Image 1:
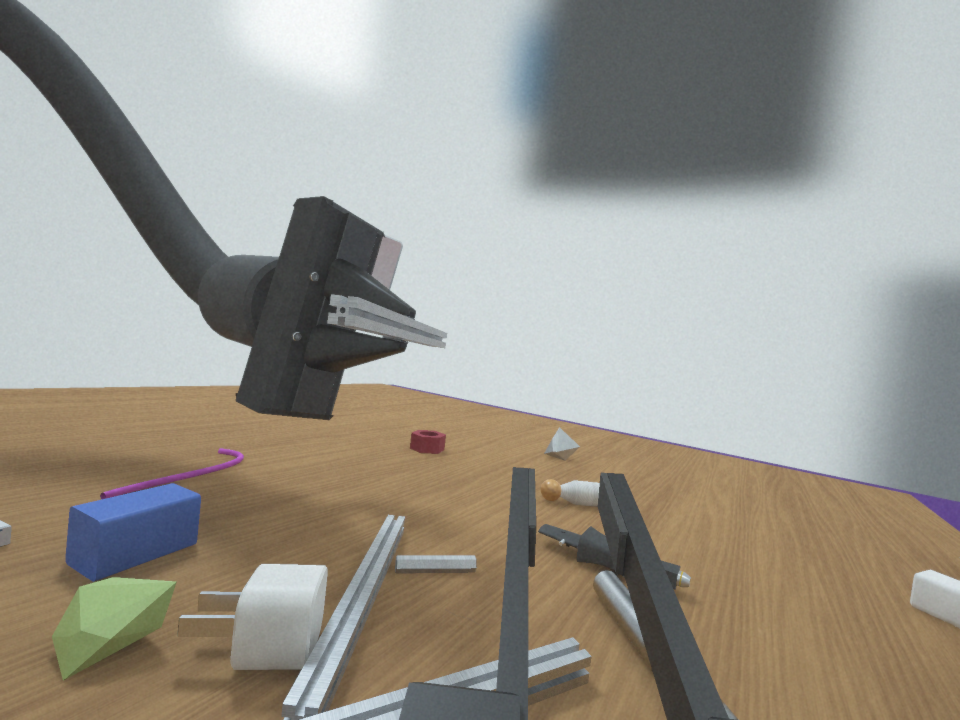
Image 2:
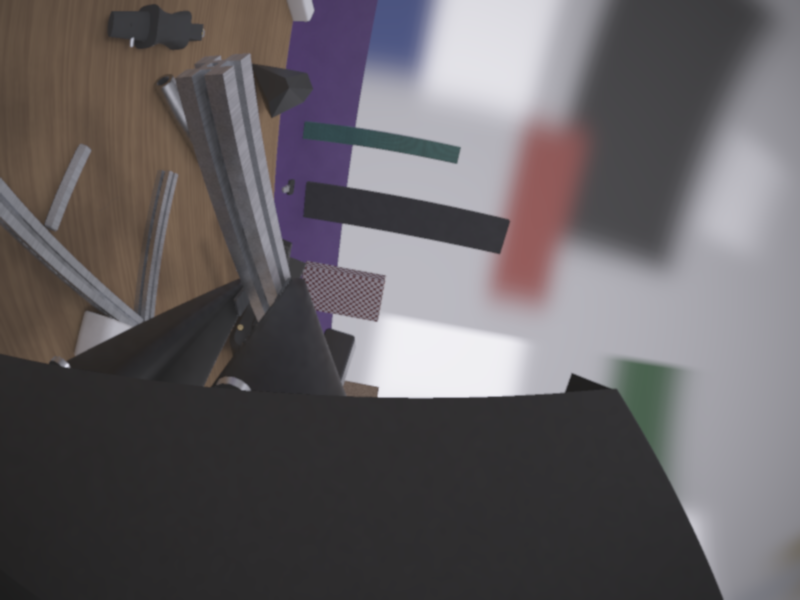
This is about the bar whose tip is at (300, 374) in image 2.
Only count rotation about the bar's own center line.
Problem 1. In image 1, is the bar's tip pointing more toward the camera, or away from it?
toward
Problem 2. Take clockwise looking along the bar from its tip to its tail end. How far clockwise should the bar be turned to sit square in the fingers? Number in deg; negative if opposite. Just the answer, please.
7
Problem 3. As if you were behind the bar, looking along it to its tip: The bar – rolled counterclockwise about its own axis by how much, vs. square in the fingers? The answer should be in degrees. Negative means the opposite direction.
-7
